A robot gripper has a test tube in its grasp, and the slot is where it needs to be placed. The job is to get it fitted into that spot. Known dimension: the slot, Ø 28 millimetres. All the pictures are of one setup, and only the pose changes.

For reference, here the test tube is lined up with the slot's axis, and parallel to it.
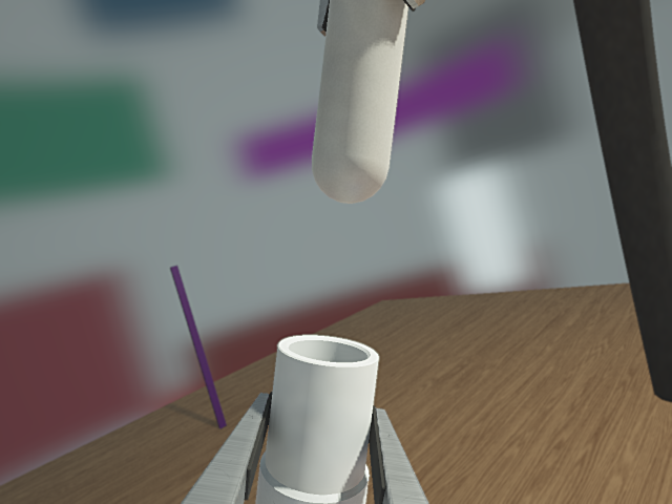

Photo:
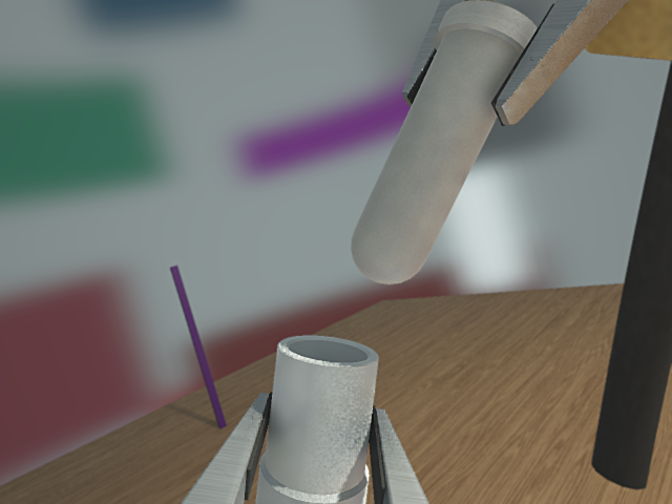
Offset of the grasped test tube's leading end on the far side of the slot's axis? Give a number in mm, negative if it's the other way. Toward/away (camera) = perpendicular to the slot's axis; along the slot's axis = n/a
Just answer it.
2.3
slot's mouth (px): (328, 348)
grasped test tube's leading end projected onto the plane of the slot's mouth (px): (364, 351)

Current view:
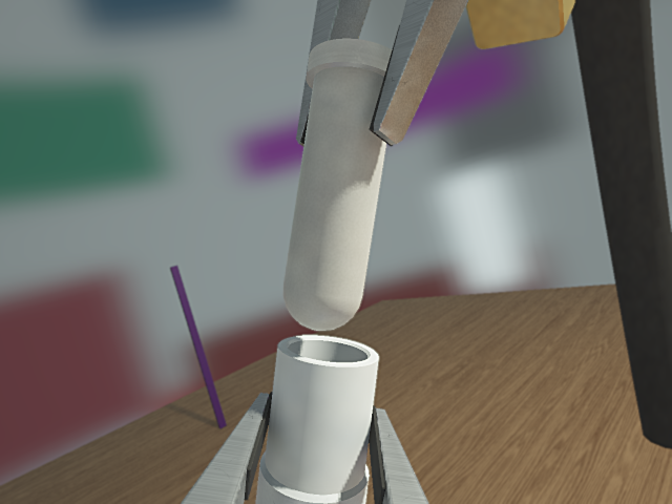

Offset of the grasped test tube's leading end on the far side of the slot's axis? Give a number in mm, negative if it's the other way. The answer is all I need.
-4.9
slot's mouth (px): (328, 348)
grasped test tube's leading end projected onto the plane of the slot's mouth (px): (314, 351)

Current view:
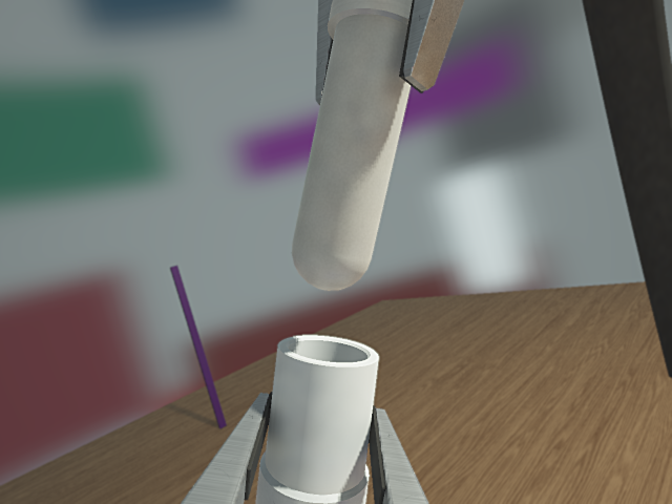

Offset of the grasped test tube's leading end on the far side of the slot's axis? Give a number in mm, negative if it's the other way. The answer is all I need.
-4.4
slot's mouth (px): (328, 348)
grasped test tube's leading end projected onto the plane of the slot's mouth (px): (316, 350)

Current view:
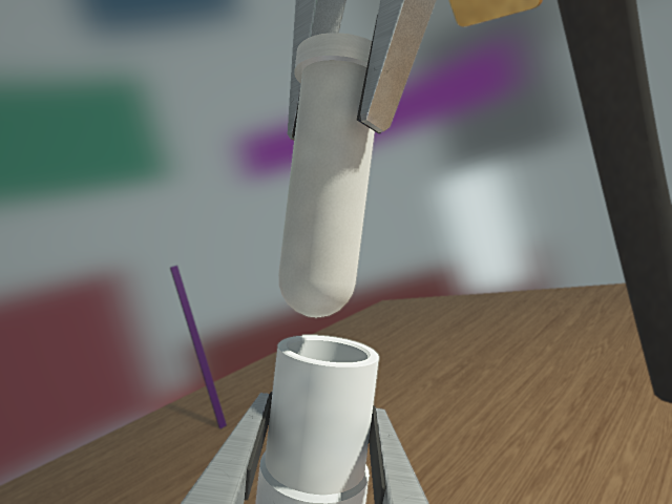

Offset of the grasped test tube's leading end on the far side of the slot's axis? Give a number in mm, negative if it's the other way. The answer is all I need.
-1.0
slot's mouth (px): (328, 348)
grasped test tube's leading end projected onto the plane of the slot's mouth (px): (308, 347)

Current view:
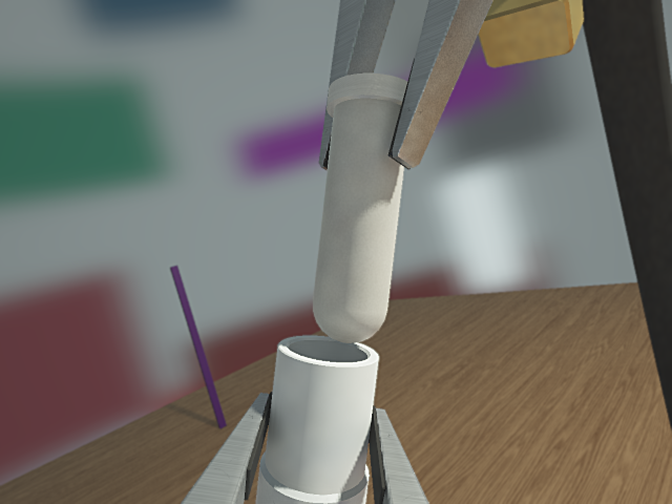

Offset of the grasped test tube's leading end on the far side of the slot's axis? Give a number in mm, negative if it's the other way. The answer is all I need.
3.4
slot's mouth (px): (328, 348)
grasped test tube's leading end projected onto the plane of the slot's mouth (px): (344, 348)
